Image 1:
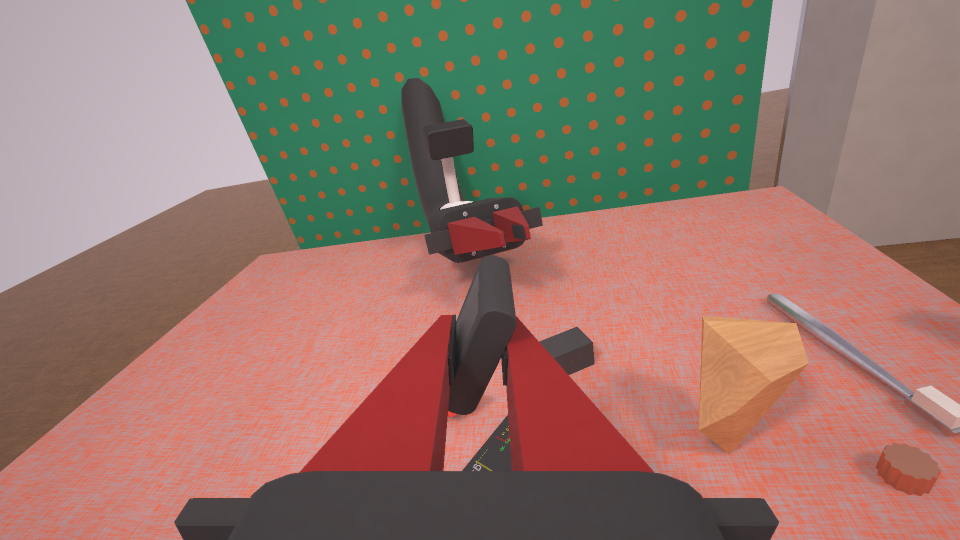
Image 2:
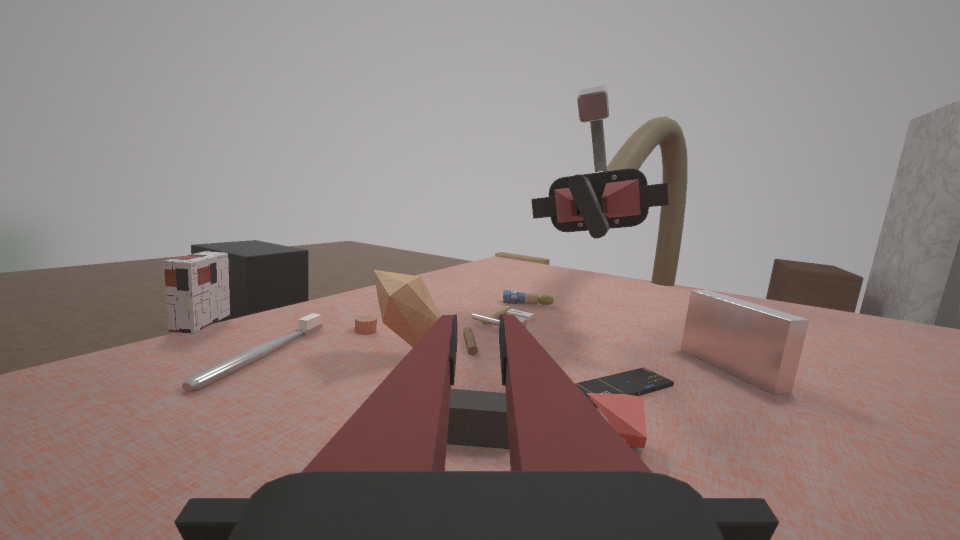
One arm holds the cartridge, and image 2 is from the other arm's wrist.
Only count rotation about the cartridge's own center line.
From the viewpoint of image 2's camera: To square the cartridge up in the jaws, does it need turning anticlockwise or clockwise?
clockwise

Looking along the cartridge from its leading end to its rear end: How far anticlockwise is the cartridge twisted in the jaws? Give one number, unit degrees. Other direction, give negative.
20
